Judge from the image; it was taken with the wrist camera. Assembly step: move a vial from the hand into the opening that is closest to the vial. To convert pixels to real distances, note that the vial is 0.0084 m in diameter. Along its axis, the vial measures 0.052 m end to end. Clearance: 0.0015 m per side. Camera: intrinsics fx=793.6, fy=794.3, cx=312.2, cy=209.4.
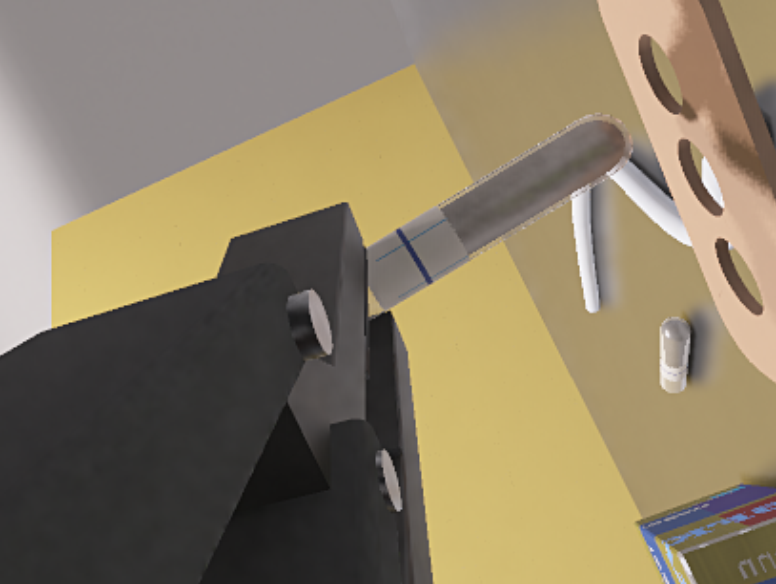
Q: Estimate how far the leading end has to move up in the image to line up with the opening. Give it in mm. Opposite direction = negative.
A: 4.7
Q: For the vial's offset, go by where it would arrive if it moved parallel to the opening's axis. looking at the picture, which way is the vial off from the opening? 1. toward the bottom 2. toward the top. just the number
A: 1
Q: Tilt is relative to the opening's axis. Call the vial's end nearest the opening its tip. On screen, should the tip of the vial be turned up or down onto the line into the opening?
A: down
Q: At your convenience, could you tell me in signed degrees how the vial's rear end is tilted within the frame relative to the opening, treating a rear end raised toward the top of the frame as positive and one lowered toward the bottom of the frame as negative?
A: -8°
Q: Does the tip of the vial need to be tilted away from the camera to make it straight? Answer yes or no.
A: no
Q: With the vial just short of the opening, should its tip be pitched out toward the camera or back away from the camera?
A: Out toward the camera
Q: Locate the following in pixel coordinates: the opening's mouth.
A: [659, 74]
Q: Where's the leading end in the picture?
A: [625, 129]
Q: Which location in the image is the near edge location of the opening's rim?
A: [672, 67]
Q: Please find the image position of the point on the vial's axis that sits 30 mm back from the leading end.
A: [427, 248]
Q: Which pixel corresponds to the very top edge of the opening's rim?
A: [641, 35]
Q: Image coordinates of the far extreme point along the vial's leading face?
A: [620, 131]
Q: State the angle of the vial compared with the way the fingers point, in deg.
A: 77°
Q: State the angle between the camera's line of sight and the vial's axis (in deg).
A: 72°
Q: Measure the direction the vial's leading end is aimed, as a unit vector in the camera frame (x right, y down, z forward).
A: [0.85, -0.52, -0.05]
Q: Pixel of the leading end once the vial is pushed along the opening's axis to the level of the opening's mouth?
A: [678, 106]
